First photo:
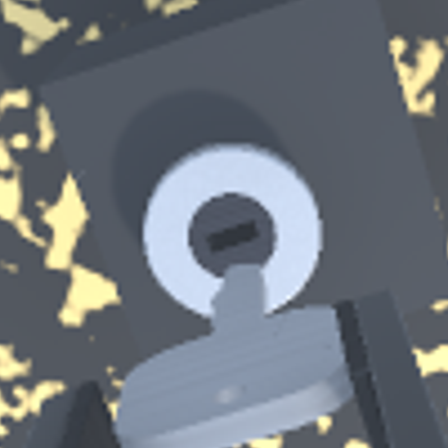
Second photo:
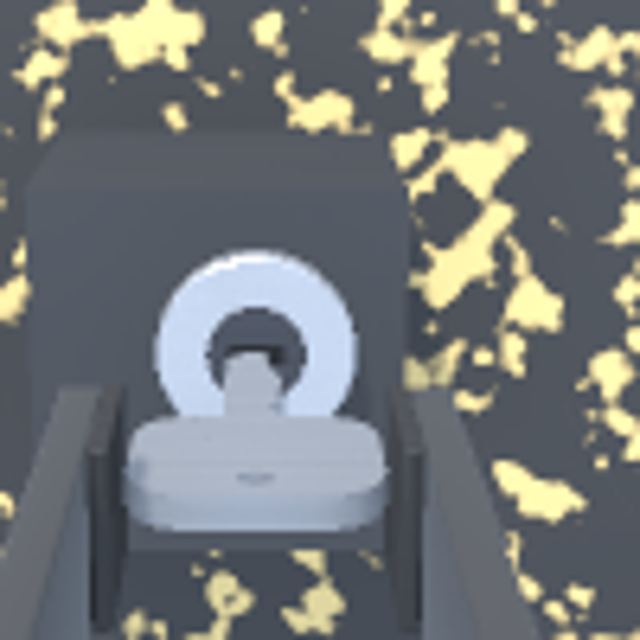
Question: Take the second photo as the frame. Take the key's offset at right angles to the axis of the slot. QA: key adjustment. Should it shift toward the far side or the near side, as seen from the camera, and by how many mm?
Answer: Far side, 2.4 mm
